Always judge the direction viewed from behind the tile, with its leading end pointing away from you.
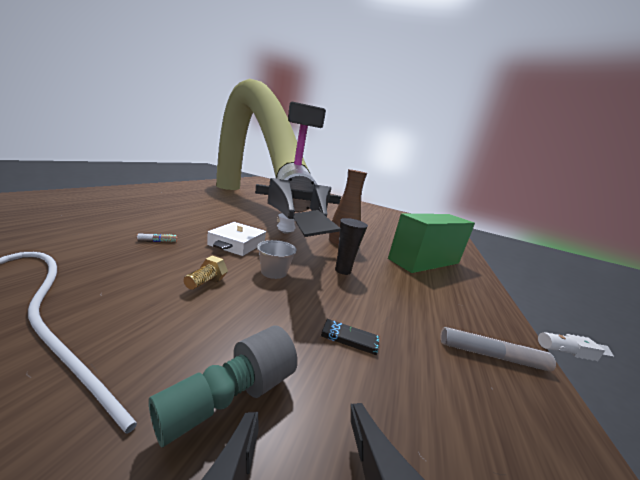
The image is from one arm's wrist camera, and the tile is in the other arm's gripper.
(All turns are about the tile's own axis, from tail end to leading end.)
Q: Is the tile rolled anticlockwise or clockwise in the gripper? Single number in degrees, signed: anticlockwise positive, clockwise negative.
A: -15
